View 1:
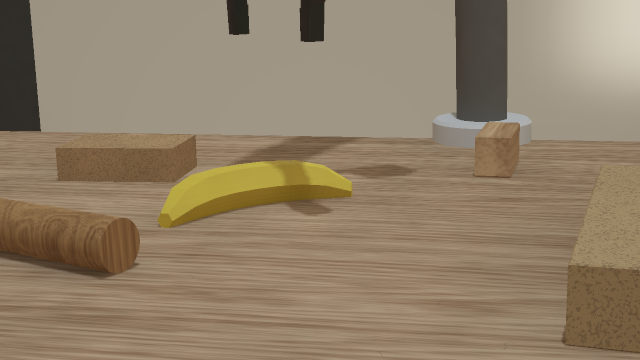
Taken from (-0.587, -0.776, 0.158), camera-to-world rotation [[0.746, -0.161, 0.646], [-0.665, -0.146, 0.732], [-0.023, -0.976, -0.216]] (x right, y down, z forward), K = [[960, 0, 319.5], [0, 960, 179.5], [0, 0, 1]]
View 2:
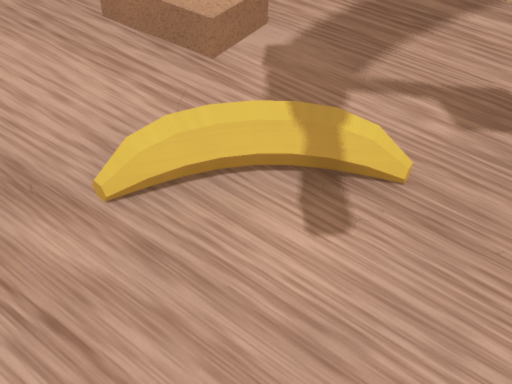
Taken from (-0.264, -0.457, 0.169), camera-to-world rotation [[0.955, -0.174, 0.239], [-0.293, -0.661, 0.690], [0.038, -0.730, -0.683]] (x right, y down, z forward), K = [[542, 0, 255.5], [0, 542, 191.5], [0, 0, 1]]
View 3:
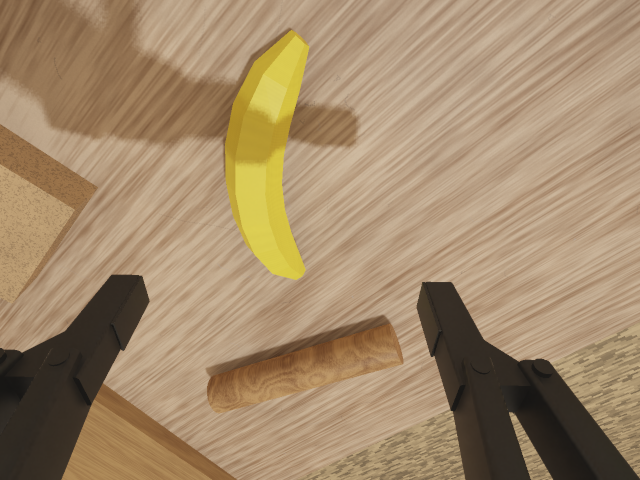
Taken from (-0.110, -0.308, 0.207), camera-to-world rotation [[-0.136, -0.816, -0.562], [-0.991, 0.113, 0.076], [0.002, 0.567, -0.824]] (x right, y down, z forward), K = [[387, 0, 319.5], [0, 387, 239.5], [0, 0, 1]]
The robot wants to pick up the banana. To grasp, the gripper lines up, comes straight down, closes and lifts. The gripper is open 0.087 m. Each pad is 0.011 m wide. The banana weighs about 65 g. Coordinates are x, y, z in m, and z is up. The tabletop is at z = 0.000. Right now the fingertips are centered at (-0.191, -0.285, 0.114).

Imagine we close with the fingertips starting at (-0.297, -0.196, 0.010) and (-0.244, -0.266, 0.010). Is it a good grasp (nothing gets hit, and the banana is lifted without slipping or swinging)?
No
